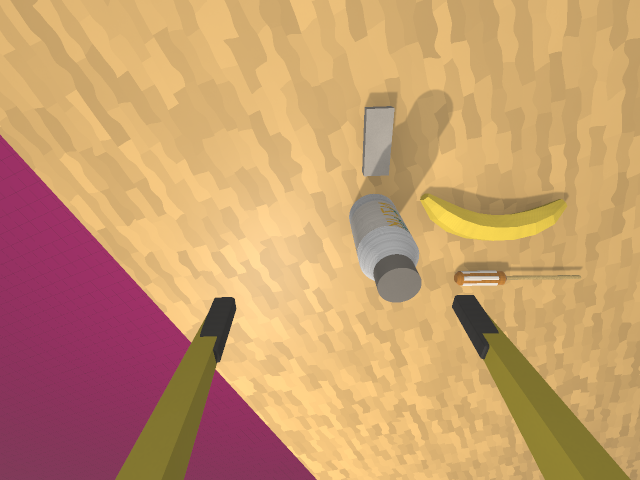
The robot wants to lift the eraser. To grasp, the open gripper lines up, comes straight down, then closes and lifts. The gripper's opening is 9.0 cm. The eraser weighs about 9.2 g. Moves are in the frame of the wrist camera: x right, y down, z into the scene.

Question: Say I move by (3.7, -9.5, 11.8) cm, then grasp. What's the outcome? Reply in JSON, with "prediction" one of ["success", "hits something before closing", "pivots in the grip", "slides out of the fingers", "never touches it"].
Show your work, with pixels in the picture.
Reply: Open fingertips: (322, 153) and (434, 153)
Their height above the table: 0.7 cm
Way in: clear.
The fingers overlap it by 0.4 cm from their tips.
Width at the pads: 2.0 cm
Once gripped, the pads press on it head-on.
Weight: about 9.2 g
Center of mass: (377, 142), 0.8 cm horizontally from the middle of where it's gripped
The pads can hold that.
Answer: {"prediction": "success"}
